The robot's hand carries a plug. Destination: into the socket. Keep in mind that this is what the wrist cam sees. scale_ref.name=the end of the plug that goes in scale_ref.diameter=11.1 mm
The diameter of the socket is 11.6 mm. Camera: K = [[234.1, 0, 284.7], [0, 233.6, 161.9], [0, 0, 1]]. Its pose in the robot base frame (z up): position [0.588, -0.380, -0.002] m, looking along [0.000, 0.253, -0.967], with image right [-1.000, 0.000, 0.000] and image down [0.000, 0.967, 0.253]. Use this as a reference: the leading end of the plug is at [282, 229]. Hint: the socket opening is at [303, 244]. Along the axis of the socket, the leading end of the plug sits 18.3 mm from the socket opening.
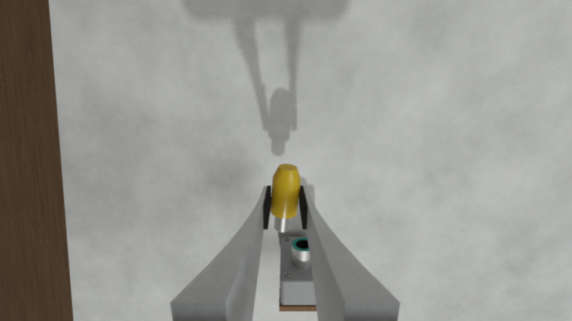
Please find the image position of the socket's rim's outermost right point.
[311, 244]

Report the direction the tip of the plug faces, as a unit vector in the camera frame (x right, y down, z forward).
[-0.08, 0.94, 0.33]

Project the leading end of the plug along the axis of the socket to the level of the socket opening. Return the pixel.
[282, 252]

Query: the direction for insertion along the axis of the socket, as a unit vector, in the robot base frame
[0.00, 1.00, 0.00]

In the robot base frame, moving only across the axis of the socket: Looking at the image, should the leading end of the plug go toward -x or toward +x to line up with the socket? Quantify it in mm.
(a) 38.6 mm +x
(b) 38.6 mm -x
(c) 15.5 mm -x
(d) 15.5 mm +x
c

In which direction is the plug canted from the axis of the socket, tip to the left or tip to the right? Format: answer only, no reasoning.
Left

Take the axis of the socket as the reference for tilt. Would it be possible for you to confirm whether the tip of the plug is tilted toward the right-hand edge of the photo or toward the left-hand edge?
It is tilted toward the left-hand edge.

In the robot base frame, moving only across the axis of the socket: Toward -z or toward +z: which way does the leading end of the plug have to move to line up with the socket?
-z

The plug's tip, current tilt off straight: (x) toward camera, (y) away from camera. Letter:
y

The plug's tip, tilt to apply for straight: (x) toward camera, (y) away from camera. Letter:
x

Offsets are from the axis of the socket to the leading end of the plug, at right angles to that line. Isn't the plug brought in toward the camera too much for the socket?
Yes

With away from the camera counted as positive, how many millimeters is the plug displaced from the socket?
-10.6 mm

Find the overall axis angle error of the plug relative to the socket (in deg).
6.8
